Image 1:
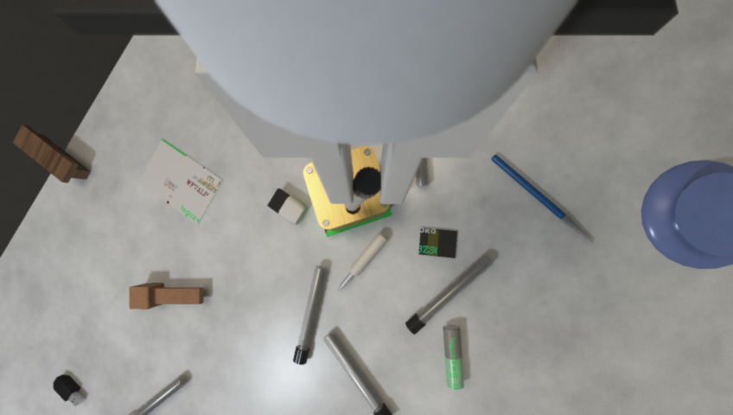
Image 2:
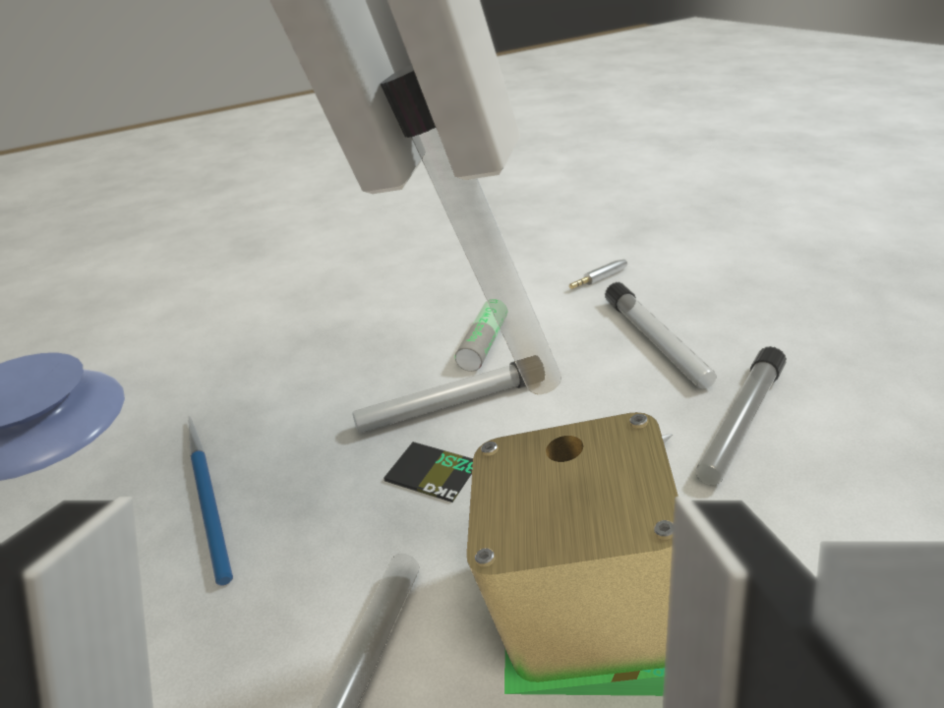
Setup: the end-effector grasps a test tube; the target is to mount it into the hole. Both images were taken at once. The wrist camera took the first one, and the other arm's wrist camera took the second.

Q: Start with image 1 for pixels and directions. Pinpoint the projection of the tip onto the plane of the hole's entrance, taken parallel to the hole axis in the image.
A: [353, 206]

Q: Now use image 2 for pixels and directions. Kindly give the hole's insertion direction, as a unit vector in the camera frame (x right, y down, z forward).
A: [0.28, 0.80, 0.53]

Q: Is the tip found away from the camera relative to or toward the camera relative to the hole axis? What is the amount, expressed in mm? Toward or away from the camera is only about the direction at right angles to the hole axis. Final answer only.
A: Away, 0.1 mm

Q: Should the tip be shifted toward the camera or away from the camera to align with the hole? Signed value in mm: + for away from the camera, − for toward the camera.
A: -0.1

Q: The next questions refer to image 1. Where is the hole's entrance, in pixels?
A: [352, 206]

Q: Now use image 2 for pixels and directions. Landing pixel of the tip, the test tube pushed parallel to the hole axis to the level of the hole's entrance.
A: [563, 448]

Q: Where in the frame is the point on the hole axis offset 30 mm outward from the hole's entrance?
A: [542, 370]

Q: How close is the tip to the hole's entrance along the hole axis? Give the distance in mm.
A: 25.2 mm

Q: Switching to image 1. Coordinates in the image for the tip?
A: [351, 203]

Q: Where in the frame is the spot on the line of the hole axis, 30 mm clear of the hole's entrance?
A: [351, 202]

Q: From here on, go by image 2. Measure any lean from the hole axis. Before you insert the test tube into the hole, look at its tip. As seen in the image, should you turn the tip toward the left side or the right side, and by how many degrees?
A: The left side, 7 degrees

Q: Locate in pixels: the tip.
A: [545, 383]

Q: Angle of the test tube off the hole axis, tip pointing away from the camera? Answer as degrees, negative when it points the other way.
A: -3

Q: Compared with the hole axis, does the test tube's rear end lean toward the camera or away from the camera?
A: Away

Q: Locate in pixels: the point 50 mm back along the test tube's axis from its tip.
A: [477, 231]

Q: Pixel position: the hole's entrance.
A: [564, 448]

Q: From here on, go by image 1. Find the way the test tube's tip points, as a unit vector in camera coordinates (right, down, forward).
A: [-0.13, 0.10, 0.99]
